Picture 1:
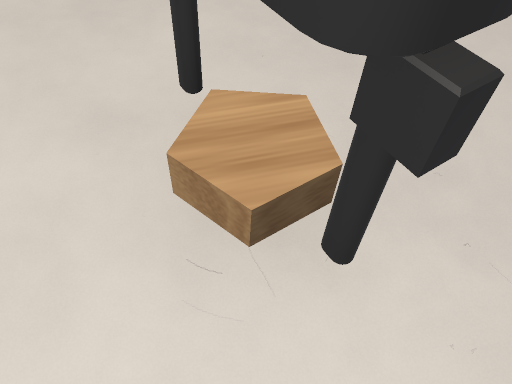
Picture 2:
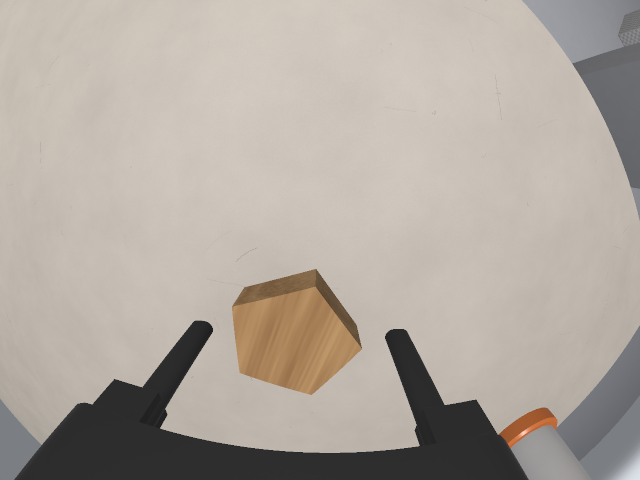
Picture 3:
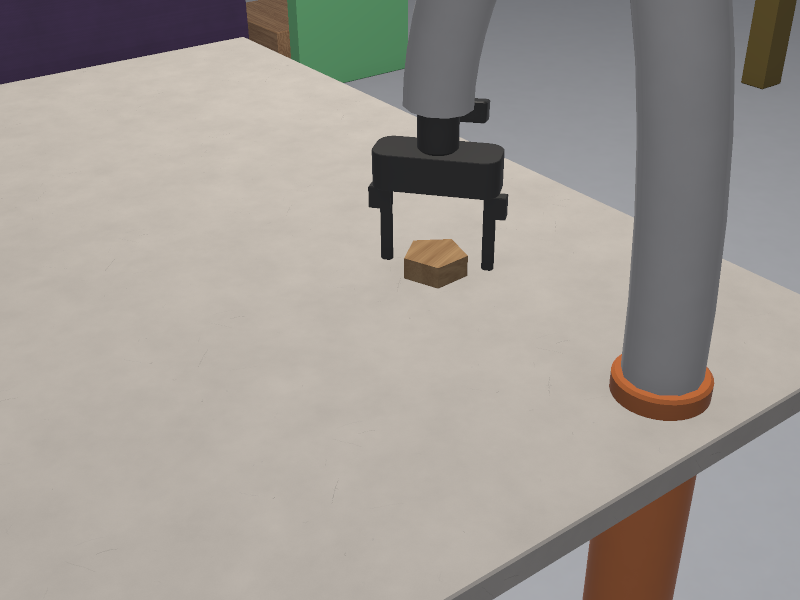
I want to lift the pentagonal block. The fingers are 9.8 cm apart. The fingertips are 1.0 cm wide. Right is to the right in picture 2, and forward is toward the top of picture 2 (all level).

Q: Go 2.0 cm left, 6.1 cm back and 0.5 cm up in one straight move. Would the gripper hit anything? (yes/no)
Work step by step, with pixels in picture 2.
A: Path of the gripper's tip: (297, 334) to (270, 411)
Height above the table: 1.2 cm to 1.6 cm
Nothing is in the way.
Answer: no
